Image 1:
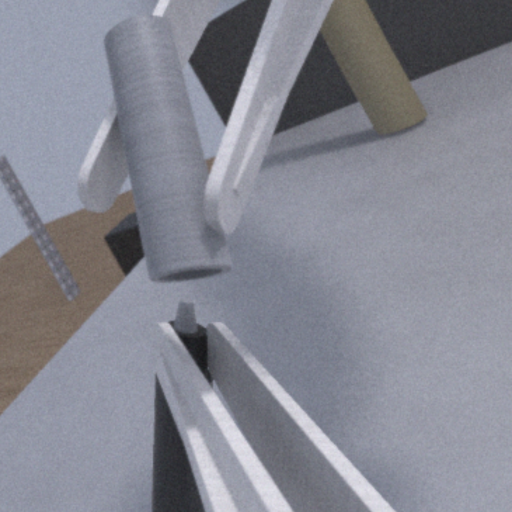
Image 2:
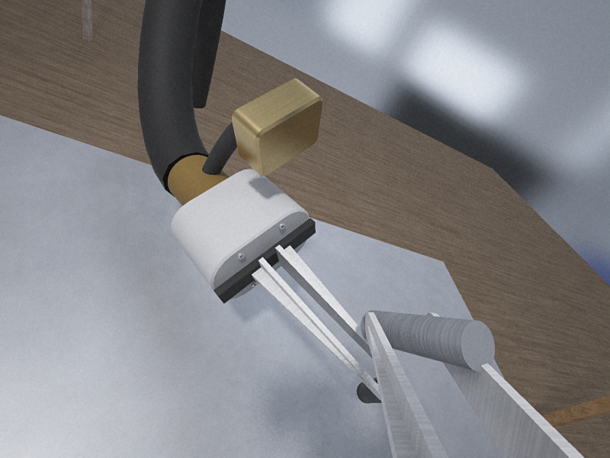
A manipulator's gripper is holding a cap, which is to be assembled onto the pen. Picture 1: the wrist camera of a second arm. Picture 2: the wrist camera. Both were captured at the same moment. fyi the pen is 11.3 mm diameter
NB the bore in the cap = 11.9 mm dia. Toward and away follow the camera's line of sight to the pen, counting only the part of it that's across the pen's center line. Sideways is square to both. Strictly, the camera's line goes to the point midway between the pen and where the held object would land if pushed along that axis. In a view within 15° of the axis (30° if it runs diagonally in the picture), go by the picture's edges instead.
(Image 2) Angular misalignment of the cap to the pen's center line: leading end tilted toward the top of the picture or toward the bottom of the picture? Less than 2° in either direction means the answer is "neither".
up
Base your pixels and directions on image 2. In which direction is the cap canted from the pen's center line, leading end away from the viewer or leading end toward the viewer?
toward
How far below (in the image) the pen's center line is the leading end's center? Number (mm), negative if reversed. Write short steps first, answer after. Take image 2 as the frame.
Leading end at (373, 326), pen at (396, 386)
Gap along the axis ≈ 15.8 mm
Pushed straight on, it lands at (367, 332)
Its miss has a component of 60.7 px toward the top of the picture
Scale that way ≈ 2.13 px/mm
Offset = 60.7 / 2.13 = 28.5 mm
=> -28.5
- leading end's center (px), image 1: (190, 274)
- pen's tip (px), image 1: (186, 300)
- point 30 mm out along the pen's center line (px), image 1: (190, 182)
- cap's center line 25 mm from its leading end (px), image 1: (164, 158)
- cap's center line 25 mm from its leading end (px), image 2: (408, 332)
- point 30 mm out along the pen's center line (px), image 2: (415, 382)
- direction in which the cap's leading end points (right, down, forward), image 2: [-0.39, 0.20, 0.90]
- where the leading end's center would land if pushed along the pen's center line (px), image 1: (187, 351)
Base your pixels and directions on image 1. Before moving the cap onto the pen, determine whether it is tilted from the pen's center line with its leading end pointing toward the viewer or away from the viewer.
toward
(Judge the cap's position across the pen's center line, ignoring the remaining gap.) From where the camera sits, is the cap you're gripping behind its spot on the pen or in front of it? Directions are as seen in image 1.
In front
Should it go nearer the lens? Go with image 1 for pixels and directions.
No
